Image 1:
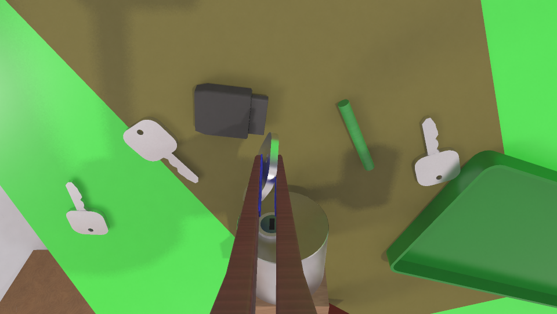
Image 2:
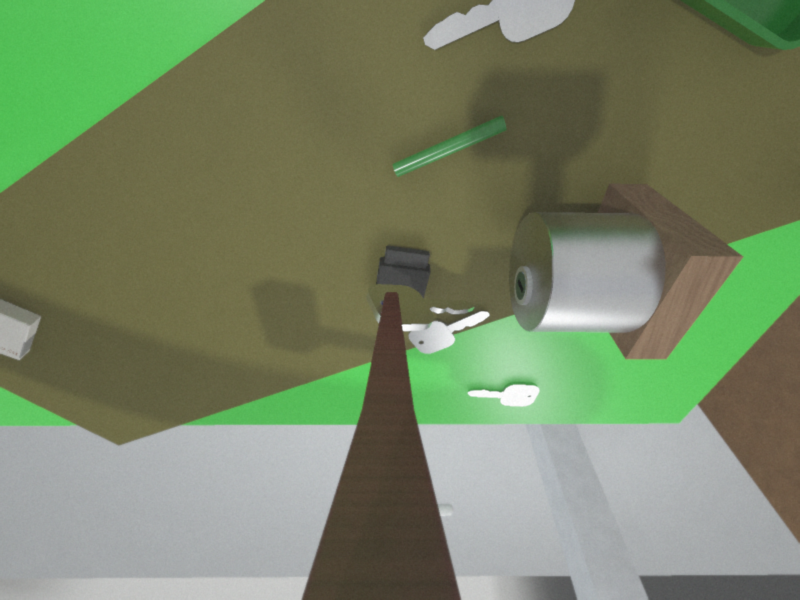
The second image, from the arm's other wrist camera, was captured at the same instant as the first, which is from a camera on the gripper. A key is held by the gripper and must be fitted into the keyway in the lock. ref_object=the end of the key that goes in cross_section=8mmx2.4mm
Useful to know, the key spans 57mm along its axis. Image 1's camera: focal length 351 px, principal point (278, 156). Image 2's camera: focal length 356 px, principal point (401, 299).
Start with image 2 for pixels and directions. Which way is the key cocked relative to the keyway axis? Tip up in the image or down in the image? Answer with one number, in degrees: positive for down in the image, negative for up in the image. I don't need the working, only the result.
1
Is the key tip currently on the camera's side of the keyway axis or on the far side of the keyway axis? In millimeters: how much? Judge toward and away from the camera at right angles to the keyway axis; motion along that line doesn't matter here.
Far side, 10.0 mm
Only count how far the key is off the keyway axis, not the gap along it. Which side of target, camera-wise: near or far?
Far.
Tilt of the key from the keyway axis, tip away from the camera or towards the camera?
Away
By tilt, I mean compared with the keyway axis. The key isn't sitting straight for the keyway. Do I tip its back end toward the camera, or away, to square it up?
Away
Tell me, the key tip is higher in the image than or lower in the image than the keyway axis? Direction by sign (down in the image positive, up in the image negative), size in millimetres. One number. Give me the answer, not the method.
10.9
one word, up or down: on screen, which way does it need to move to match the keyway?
up
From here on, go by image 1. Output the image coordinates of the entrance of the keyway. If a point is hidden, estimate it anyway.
(271, 223)
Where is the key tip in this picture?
(244, 198)
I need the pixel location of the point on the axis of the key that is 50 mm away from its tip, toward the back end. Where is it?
(269, 160)
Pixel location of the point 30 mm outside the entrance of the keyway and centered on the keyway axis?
(270, 188)
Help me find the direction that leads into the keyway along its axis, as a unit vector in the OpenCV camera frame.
[0.02, 0.77, 0.64]
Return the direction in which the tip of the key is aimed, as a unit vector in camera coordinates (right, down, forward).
[-0.30, 0.44, 0.84]
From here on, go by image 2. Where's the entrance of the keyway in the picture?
(520, 285)
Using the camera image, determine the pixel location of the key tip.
(472, 307)
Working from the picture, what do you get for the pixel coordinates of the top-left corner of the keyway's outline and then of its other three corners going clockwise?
(518, 277), (523, 288), (522, 293), (517, 282)
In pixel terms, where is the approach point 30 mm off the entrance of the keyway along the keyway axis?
(458, 285)
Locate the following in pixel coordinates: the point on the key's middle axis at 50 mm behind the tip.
(385, 306)
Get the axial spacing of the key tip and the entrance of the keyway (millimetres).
21.3 mm
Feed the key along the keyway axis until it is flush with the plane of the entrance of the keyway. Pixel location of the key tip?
(513, 307)
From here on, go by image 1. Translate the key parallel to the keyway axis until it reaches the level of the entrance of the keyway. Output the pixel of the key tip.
(247, 223)
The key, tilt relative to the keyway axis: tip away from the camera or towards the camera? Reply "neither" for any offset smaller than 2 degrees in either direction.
Away
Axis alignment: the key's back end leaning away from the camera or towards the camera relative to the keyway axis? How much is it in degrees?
Towards, 24 degrees
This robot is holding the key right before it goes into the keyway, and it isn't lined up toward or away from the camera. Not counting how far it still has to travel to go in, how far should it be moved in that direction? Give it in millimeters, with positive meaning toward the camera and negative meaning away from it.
+2.3 mm
